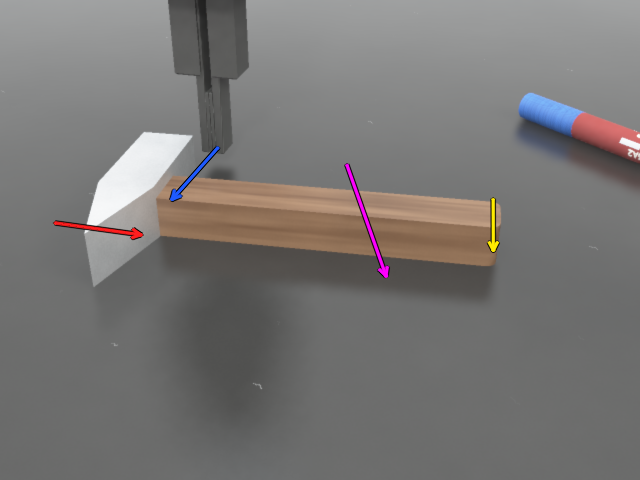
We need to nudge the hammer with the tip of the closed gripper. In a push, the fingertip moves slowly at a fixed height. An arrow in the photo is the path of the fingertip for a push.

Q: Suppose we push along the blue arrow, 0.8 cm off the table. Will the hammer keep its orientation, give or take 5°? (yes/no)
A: yes

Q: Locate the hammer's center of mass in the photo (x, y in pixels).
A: (158, 195)
